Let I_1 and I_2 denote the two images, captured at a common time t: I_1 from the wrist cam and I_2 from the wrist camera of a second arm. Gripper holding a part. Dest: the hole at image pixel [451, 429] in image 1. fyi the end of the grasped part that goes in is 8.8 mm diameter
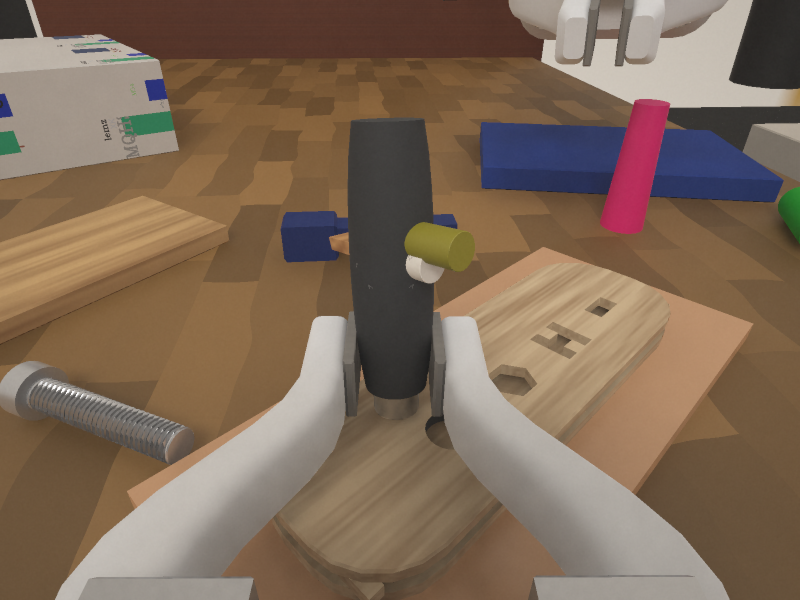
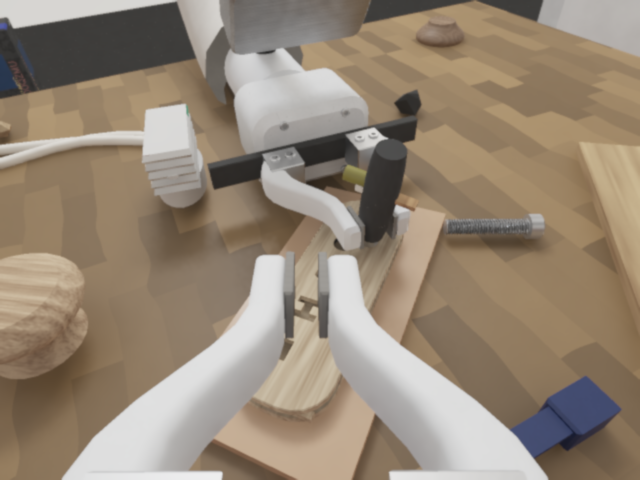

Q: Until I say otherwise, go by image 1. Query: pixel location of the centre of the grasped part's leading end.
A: [396, 407]
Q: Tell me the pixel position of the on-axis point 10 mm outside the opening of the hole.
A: [454, 390]
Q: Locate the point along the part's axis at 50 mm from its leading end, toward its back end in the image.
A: [388, 142]
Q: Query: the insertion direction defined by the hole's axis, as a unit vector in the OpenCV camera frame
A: [-0.01, 0.84, 0.53]
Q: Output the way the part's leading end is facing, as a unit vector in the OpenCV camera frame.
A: [0.02, 0.93, 0.37]
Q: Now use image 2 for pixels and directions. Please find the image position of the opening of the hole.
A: [344, 243]
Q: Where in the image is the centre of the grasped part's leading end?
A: [368, 240]
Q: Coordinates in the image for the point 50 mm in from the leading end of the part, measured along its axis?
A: [389, 156]
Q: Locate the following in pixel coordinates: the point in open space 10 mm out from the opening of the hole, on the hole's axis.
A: [344, 227]
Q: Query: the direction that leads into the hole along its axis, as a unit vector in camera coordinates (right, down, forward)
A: [0.05, 0.73, 0.69]
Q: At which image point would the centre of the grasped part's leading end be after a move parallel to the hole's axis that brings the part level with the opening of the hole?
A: [368, 242]
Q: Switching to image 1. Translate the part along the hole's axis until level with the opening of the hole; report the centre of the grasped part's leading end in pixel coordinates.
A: [396, 413]
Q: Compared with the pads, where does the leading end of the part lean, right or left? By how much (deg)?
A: right, 2°
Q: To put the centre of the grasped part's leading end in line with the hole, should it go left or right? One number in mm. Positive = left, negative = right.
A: -10.7
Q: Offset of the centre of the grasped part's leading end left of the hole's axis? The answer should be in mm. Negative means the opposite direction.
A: 10.7
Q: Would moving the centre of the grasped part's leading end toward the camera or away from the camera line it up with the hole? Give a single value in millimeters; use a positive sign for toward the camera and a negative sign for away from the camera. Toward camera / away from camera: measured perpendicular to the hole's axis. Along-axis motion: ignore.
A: 3.3
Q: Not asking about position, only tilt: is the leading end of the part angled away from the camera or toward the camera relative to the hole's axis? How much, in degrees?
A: toward, 10°
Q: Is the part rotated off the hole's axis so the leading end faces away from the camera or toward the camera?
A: toward
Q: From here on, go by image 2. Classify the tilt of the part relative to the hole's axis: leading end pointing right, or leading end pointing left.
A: left
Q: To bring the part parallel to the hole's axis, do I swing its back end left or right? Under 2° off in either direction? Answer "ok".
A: left
